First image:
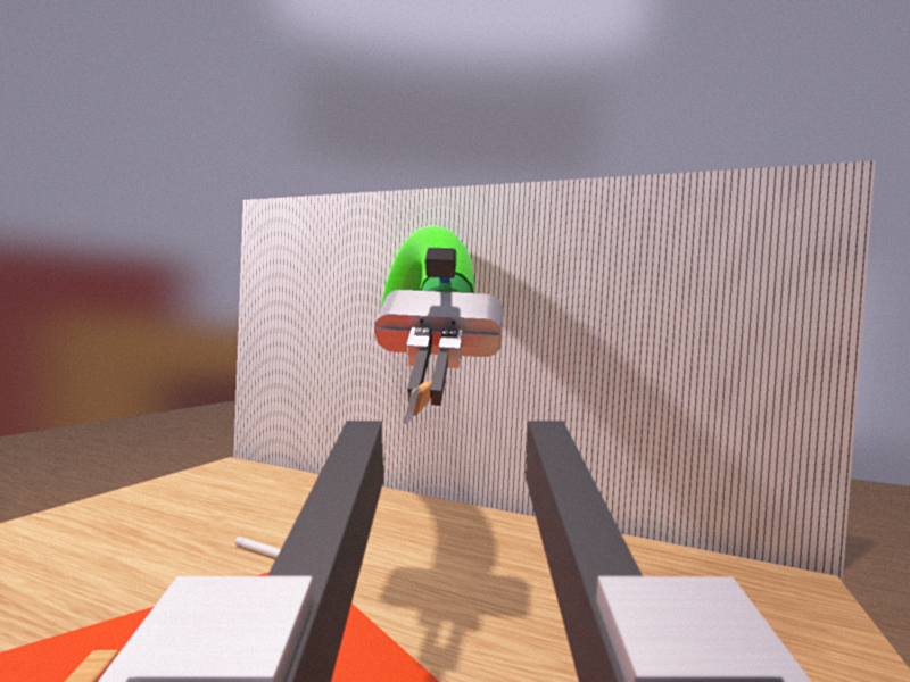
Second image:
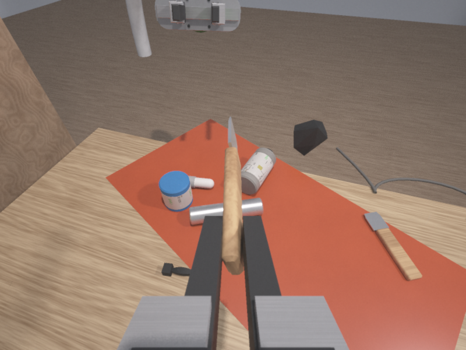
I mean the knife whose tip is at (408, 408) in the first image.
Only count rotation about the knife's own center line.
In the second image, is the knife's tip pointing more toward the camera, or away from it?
away
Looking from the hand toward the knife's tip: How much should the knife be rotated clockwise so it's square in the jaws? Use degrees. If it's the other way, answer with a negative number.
11
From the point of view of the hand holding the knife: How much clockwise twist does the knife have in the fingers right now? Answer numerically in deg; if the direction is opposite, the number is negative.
-11
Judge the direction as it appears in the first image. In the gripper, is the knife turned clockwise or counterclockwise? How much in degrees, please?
clockwise, 11°
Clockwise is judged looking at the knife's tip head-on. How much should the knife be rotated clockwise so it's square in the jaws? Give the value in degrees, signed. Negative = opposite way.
-11
